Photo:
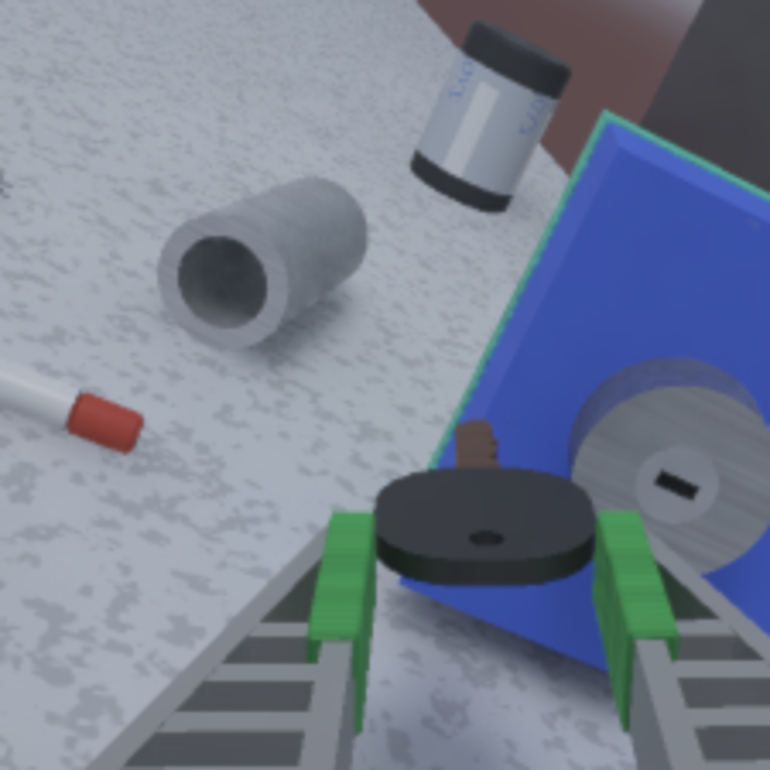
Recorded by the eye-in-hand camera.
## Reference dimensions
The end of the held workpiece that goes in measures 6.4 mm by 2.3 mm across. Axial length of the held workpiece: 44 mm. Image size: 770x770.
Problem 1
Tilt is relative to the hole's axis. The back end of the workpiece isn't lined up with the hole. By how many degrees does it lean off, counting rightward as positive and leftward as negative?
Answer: +3°

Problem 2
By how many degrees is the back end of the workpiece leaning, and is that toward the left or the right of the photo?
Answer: 3°, toward the right.

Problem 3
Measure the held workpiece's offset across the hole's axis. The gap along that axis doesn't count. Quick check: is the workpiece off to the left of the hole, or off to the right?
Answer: It's off to the left.

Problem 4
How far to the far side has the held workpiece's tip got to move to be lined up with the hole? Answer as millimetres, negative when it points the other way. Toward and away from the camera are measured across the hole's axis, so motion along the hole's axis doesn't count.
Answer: 14.4

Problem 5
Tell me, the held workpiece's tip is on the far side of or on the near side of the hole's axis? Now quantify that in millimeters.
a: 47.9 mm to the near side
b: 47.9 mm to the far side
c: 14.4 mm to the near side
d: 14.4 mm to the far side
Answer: c

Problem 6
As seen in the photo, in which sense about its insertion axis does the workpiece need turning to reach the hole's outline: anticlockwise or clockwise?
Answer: clockwise

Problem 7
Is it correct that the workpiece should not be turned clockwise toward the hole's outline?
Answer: No
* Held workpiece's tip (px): (478, 426)
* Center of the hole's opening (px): (676, 485)
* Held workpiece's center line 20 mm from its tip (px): (481, 483)
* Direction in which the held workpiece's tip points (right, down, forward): [-0.05, -0.40, 0.91]
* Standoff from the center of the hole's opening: 4.2 mm
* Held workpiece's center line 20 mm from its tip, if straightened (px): (473, 485)
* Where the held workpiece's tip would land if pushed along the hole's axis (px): (478, 415)
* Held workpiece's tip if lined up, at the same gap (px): (679, 497)
